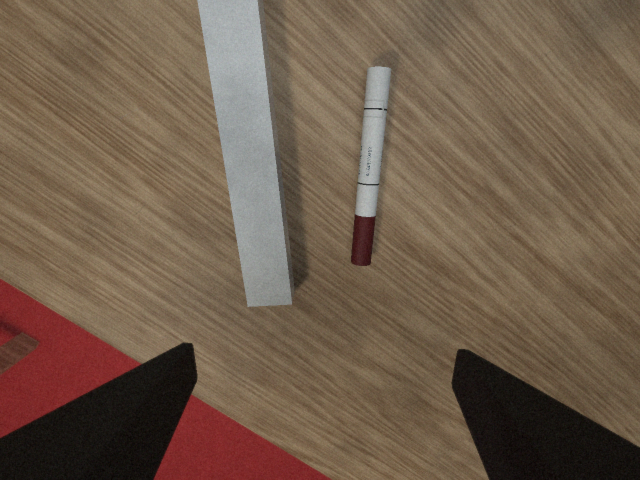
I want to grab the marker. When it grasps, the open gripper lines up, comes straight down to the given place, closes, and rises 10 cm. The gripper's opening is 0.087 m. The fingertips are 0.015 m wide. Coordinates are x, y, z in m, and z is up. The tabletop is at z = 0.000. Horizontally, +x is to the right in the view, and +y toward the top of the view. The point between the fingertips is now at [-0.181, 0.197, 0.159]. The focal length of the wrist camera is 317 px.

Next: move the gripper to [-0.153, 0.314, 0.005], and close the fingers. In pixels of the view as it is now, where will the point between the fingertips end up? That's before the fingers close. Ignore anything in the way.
[368, 65]

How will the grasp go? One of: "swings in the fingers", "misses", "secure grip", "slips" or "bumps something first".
secure grip
